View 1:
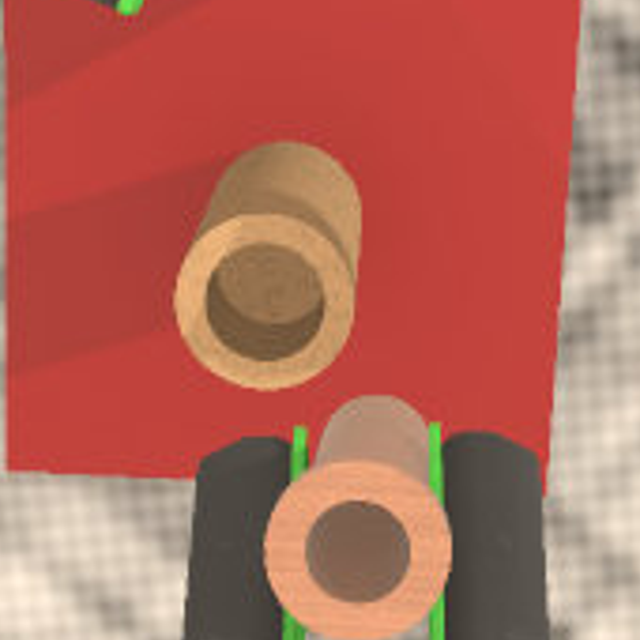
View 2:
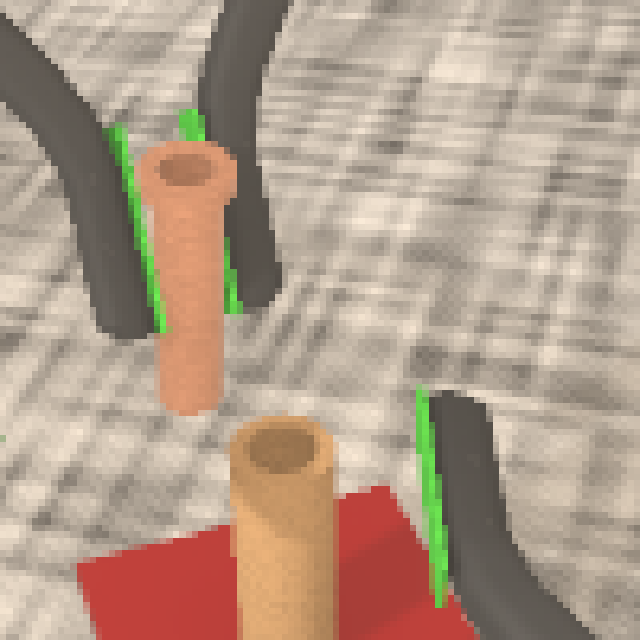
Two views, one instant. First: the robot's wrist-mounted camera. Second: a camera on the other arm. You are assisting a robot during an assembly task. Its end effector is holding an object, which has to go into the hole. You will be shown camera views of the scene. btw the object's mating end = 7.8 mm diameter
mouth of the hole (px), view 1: (265, 302)
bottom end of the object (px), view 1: (376, 449)
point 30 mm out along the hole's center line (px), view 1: (237, 414)
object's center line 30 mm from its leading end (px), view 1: (359, 544)
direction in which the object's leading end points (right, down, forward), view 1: [0.00, -0.21, 0.98]
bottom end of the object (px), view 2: (189, 392)
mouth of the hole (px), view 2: (281, 448)
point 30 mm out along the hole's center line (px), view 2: (274, 233)
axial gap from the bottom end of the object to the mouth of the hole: 3.9 mm
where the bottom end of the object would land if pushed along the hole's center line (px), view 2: (192, 417)
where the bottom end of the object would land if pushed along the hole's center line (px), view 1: (376, 434)
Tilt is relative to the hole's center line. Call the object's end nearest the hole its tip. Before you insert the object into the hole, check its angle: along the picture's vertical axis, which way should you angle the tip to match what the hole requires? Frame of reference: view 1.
Up
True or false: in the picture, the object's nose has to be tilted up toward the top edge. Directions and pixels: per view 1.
True
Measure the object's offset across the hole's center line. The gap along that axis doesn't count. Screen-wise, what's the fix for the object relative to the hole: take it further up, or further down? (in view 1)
Take it further up on the screen.
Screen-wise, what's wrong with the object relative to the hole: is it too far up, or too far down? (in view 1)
It's too far down on the screen.
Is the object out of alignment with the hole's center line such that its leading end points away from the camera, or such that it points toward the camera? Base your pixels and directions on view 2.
away
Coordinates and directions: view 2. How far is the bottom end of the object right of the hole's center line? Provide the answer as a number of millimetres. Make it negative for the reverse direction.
-10.4
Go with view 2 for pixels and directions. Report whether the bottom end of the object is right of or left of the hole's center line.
left
